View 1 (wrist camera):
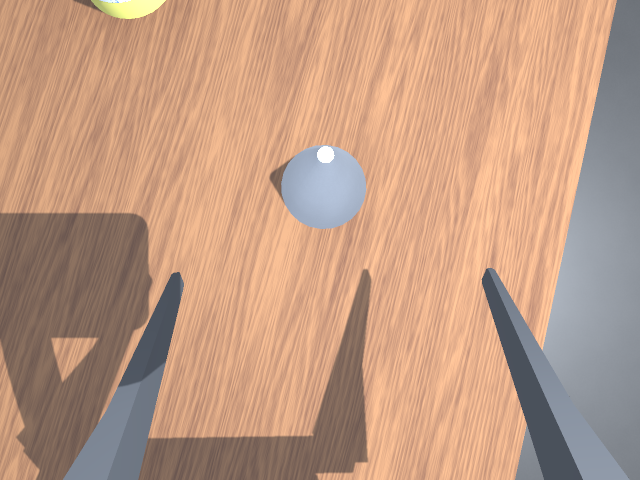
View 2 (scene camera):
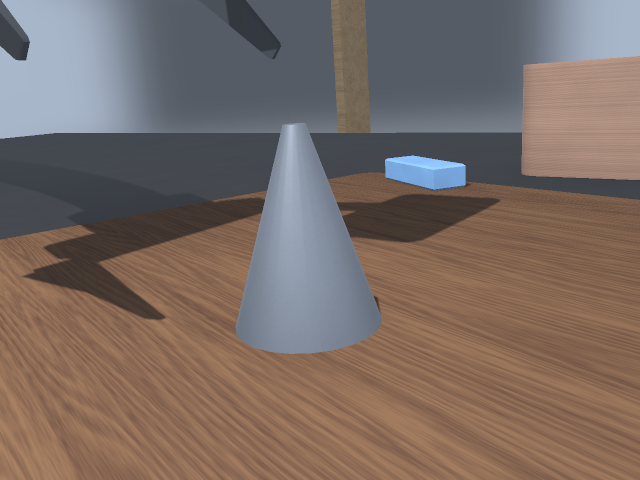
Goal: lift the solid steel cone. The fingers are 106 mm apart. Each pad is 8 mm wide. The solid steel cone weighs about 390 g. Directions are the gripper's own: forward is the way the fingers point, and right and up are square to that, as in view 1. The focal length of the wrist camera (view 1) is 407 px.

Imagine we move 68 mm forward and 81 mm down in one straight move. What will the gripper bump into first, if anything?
The table

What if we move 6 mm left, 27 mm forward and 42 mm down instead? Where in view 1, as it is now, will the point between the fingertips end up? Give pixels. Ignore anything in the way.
(317, 288)

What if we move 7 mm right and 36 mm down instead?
(348, 331)

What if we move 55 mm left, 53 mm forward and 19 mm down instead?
(212, 215)

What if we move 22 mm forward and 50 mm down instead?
(329, 307)

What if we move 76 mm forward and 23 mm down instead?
(327, 191)

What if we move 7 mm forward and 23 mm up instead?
(333, 214)

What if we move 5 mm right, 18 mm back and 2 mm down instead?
(351, 322)

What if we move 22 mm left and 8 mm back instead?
(268, 294)
